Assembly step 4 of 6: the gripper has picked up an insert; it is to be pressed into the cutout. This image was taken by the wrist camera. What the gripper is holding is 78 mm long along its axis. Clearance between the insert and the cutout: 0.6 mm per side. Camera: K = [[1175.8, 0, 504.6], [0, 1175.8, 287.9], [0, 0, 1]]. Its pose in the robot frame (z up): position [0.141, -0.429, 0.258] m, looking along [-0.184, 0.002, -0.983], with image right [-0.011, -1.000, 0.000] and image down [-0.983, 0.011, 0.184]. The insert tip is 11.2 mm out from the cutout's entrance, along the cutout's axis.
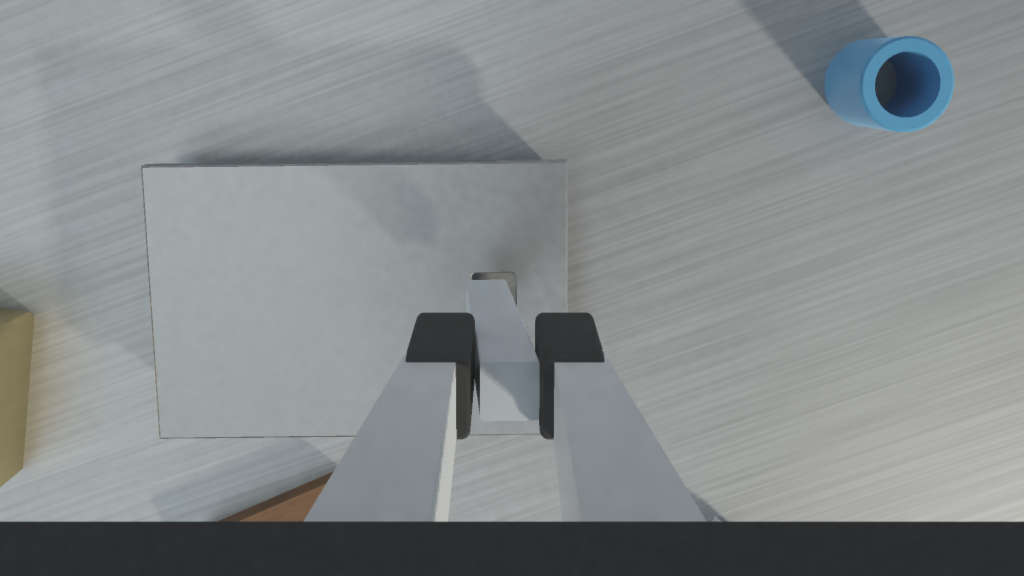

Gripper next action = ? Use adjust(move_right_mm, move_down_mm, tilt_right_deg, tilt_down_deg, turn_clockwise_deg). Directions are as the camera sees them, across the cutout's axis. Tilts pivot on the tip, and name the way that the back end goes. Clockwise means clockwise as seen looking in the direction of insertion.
adjust(1.4, 1.2, -3, 2, -1)

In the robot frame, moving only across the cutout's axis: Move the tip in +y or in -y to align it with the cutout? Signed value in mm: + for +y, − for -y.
-1.3

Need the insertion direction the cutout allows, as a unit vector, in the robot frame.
[0.00, 0.00, -1.00]

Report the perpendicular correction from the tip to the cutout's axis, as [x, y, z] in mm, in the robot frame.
[-1.2, -1.3, 0.0]

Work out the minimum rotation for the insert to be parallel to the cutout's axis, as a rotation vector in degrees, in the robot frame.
[-3, -2, 0]

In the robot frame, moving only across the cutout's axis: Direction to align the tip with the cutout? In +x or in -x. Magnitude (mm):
-x, 1.2 mm
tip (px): (486, 299)
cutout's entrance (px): (493, 294)
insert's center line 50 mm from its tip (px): (499, 349)
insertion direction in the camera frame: [0.00, -0.18, 0.98]
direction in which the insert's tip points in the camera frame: [-0.06, -0.15, 0.99]
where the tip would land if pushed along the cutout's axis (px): (487, 289)
